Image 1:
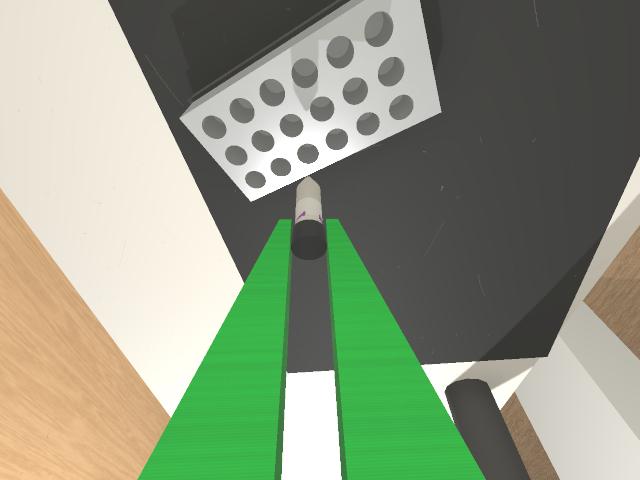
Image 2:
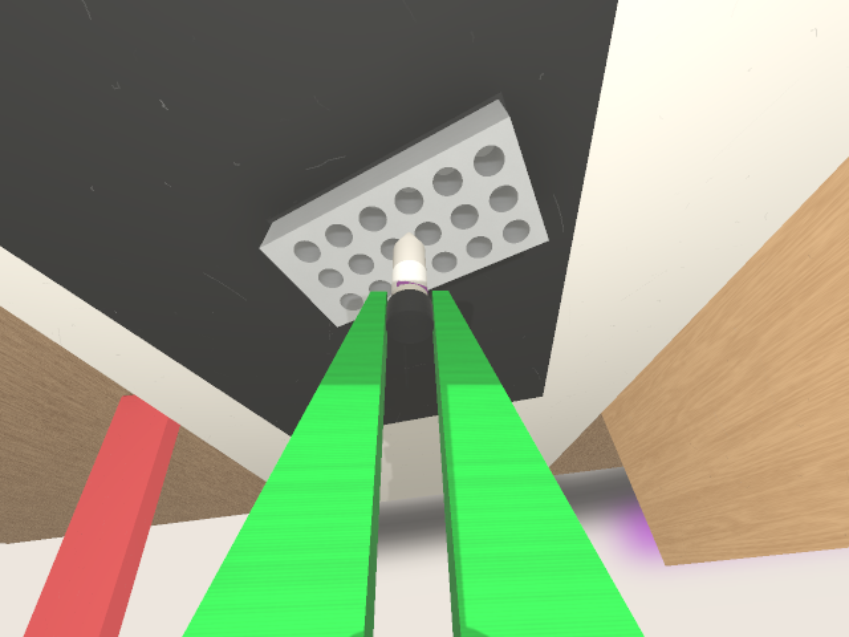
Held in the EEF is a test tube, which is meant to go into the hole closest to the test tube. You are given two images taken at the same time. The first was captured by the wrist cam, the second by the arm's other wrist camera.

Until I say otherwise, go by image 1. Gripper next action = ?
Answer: It's lined up and straight, so push it straight in.

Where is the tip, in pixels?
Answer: [308, 178]

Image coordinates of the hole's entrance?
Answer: [307, 154]

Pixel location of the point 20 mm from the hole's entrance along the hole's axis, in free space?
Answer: [308, 170]

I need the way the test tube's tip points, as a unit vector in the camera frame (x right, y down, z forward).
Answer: [-0.03, -0.69, 0.72]

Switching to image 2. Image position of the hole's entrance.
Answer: [408, 201]

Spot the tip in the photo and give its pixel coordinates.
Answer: [409, 235]

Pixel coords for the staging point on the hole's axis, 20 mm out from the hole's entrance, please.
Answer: [409, 222]

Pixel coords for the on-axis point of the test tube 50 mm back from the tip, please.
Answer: [409, 317]

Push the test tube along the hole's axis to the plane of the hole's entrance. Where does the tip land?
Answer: [408, 202]

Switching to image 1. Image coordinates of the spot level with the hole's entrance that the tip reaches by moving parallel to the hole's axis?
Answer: [308, 153]

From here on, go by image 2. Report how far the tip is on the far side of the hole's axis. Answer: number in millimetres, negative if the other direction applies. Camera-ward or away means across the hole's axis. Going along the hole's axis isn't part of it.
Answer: 0
